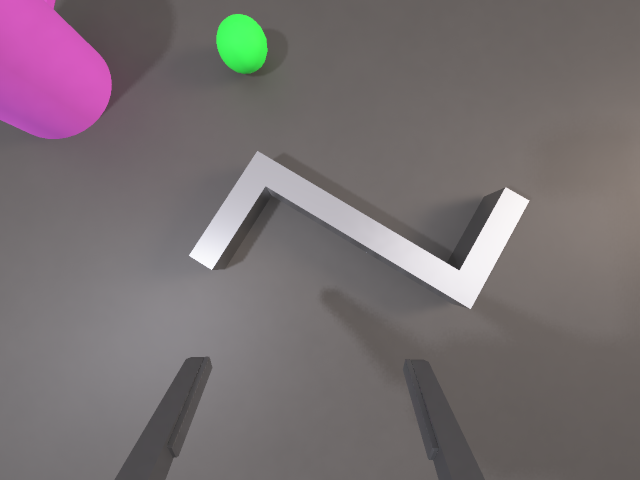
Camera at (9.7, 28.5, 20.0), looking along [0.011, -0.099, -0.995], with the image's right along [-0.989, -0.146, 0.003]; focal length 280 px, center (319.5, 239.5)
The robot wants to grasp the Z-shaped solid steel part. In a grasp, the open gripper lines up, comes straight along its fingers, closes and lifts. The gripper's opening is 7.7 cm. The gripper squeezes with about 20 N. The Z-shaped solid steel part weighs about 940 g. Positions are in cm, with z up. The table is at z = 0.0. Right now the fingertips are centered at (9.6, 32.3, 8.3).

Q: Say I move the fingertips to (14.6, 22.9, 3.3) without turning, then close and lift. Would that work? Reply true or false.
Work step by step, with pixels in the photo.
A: Open fingertips: (191, 163) and (317, 165)
Their height above the table: 3.3 cm
Way in: clear.
Between the pads: nothing. They close 0.9 cm short of it.
Answer: false

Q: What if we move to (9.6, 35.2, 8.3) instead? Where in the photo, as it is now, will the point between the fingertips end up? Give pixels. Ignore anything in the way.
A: (296, 437)

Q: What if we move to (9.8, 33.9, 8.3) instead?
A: (296, 403)

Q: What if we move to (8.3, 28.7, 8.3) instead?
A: (352, 278)

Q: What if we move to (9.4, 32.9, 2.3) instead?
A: (314, 340)
